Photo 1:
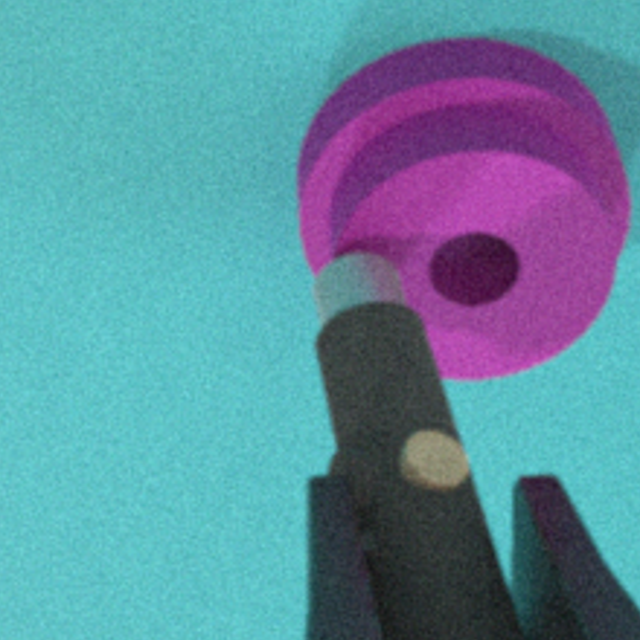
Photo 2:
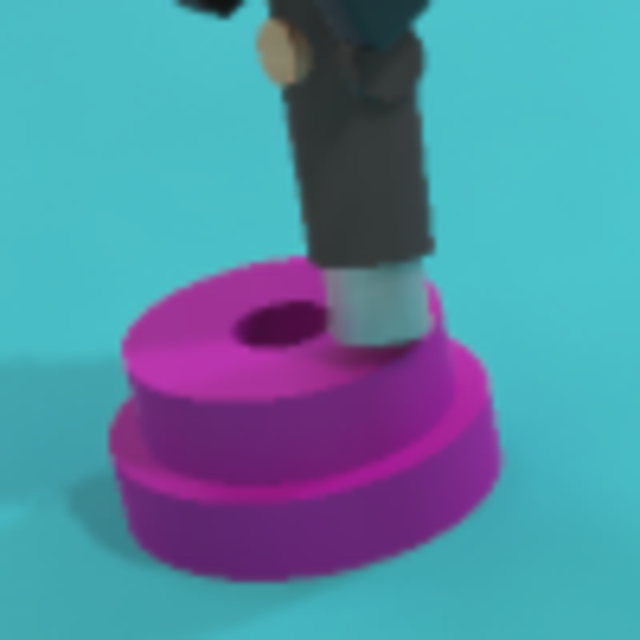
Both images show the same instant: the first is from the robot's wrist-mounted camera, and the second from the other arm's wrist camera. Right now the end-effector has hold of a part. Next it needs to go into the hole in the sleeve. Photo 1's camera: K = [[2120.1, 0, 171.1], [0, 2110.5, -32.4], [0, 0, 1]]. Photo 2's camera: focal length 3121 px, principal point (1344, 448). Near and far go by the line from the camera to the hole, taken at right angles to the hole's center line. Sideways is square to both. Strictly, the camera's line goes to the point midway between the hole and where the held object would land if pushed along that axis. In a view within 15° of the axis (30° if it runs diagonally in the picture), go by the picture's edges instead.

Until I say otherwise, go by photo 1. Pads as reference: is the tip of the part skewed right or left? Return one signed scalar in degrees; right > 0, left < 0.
-8
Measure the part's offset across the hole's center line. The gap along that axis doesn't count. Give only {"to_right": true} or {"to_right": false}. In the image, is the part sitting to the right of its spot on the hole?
{"to_right": false}
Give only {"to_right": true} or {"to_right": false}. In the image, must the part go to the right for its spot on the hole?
{"to_right": true}
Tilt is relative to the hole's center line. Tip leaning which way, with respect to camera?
Toward the camera.
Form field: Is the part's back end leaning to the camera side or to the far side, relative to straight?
The back end leans 14° to the far side.
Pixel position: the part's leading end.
(354, 281)
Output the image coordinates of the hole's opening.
(474, 269)
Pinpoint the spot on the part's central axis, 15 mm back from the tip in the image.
(403, 464)
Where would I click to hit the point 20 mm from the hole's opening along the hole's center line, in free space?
(513, 470)
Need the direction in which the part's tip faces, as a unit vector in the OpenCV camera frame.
[-0.13, -0.65, 0.75]
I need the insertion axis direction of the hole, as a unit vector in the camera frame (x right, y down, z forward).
[0.01, -0.47, 0.88]
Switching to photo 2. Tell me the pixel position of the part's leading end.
(382, 334)
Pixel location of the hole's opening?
(283, 324)
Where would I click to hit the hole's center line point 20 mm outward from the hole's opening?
(219, 25)
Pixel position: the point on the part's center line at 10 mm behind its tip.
(361, 172)
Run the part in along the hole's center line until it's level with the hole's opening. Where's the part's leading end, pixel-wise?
(385, 351)
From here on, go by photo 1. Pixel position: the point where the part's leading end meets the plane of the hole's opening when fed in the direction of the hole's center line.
(353, 271)
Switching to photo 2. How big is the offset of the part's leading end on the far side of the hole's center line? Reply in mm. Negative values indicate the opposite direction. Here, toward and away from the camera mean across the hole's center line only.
-6
